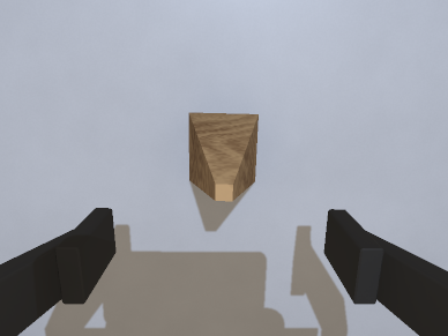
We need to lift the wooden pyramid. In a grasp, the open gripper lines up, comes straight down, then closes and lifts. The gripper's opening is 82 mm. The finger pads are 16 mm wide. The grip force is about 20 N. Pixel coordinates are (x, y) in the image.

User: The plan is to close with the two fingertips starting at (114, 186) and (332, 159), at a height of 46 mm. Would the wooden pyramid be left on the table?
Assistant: No.
